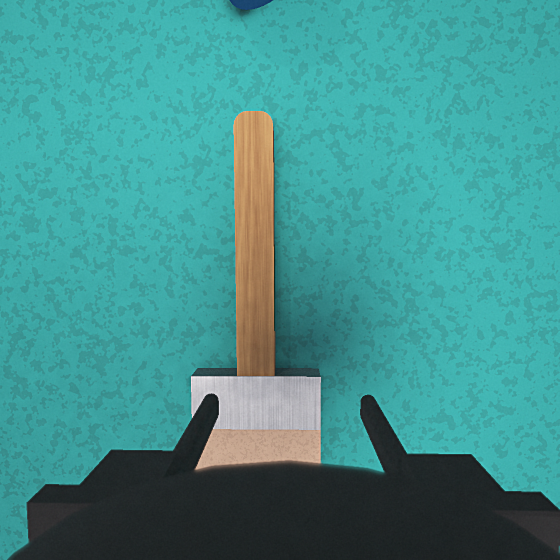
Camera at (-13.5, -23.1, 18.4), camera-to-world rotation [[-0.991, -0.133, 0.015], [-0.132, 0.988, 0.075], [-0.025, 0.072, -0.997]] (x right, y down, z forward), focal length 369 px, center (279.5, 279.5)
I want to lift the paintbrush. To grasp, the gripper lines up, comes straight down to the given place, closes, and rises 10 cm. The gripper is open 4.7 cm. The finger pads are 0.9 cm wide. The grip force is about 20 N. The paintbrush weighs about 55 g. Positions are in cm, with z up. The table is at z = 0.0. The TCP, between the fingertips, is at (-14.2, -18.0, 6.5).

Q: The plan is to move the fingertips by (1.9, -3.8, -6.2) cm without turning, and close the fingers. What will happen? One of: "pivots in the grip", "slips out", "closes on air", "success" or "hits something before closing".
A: success

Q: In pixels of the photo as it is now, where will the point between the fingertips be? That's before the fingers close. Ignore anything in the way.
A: (261, 276)

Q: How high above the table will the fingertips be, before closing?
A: 0.3 cm

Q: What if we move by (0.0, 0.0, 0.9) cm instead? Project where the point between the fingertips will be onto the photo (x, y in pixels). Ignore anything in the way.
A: (289, 419)

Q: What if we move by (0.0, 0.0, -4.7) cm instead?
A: (289, 364)
